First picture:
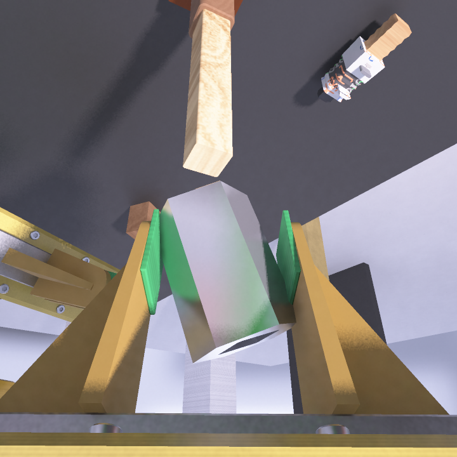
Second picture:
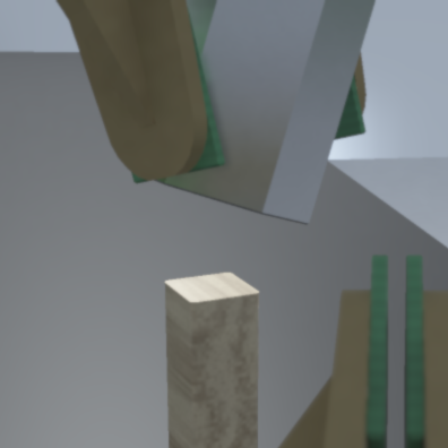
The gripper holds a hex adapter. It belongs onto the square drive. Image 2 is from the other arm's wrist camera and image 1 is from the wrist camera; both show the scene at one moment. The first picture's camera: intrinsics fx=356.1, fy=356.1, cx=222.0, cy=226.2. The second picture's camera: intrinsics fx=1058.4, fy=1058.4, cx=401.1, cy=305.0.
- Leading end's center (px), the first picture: (200, 210)
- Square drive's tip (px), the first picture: (207, 161)
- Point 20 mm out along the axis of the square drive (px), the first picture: (205, 213)
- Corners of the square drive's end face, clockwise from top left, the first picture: (196, 142), (233, 154), (217, 177), (182, 167)
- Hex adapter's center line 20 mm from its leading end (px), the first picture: (221, 268)
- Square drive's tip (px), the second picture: (211, 286)
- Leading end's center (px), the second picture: (219, 198)
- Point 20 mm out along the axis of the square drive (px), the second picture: (210, 173)
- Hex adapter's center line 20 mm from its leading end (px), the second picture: (253, 81)
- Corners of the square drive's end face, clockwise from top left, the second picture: (163, 280), (230, 272), (260, 292), (191, 302)
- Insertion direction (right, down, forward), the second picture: [-0.05, 0.94, 0.33]
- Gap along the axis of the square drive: 17 mm
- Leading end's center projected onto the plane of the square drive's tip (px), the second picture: (219, 293)
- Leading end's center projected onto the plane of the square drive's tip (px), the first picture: (201, 168)
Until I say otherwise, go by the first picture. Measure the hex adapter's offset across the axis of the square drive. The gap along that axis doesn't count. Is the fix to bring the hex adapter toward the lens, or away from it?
Toward the lens, 4 mm.
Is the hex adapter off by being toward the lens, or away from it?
Away from the lens, 4 mm.
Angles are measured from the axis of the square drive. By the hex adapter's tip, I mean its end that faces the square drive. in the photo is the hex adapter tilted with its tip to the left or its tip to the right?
left
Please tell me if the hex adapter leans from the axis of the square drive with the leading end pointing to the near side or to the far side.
Near side
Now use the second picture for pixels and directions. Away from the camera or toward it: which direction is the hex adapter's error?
Toward the camera.
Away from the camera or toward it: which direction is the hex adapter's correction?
Away from the camera.
